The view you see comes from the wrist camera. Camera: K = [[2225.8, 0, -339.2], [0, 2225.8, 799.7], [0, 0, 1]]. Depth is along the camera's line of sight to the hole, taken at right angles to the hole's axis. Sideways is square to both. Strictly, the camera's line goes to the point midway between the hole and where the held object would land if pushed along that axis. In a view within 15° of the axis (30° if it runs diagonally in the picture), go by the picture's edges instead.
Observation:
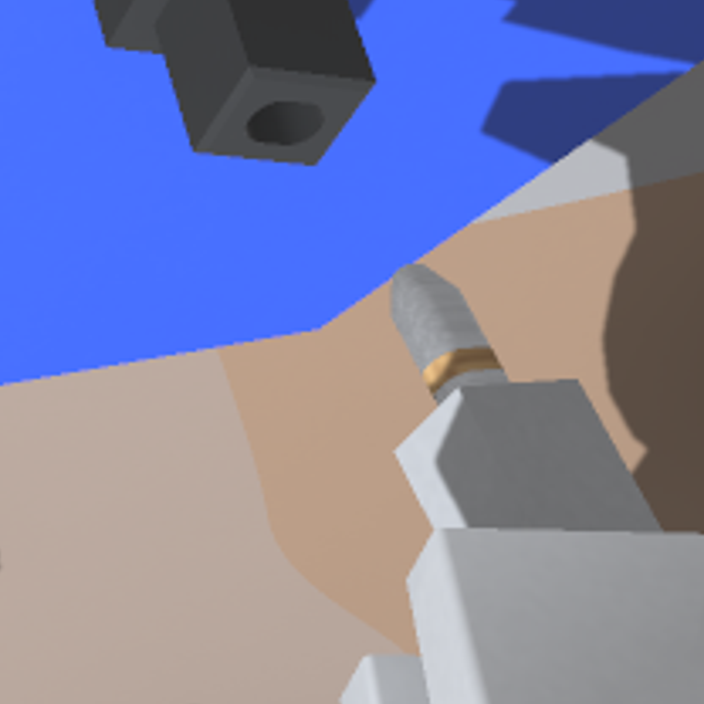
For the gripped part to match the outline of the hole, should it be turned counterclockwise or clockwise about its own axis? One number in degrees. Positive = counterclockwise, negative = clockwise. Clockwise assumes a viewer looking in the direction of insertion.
3

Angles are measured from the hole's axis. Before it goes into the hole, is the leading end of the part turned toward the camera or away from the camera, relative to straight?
toward

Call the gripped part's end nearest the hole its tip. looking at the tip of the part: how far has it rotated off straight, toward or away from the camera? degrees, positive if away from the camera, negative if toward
-8°

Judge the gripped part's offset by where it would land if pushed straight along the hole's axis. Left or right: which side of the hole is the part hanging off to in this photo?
right

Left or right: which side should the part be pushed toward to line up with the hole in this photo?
left

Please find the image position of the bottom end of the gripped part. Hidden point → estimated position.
[408, 271]

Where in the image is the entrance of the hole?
[285, 123]

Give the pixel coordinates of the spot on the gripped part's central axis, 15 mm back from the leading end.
[540, 518]

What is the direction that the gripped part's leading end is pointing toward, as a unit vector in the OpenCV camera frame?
[-0.30, -0.88, 0.37]

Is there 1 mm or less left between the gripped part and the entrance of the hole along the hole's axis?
No

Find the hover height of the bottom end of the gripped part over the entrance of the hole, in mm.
12 mm

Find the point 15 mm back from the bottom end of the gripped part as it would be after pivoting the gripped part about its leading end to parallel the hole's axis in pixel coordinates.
[494, 517]

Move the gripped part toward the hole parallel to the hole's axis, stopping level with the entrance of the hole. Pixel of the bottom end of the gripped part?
[348, 100]
